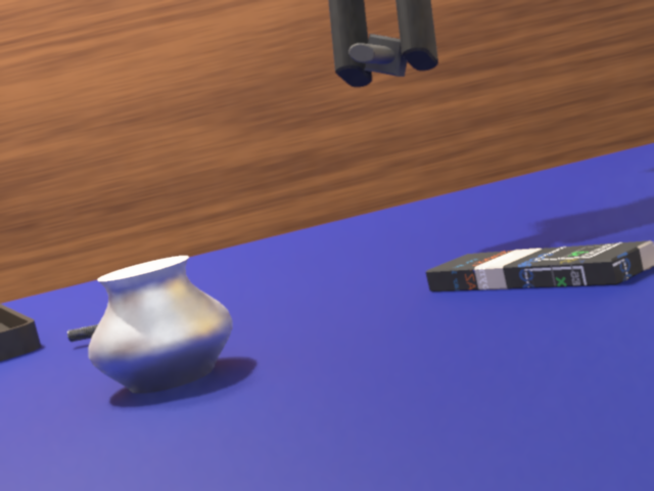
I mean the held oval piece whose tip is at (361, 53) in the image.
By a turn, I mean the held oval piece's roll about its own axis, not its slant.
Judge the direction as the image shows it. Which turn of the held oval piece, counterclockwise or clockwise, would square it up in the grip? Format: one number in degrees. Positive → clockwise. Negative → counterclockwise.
-24
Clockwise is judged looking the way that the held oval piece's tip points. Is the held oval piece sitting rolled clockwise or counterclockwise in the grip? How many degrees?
counterclockwise, 24°
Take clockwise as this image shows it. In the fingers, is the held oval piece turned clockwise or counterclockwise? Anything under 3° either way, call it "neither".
clockwise
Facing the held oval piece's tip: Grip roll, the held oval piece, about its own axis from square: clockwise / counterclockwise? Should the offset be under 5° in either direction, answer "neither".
clockwise
